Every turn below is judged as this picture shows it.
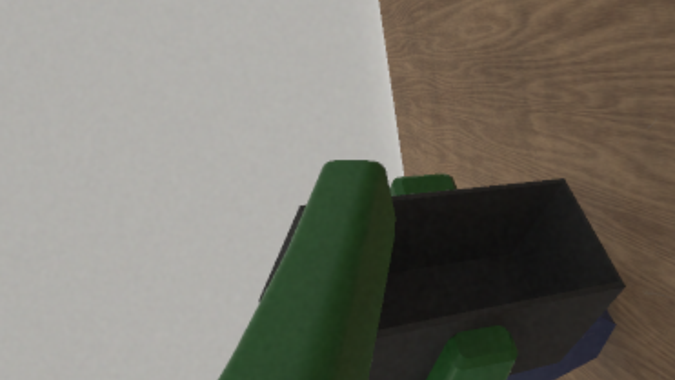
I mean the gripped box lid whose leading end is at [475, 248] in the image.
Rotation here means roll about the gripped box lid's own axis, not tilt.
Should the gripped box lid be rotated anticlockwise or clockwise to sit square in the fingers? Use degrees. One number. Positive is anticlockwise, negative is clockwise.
-6

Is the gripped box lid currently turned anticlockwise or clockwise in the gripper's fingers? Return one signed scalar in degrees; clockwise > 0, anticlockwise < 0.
-6
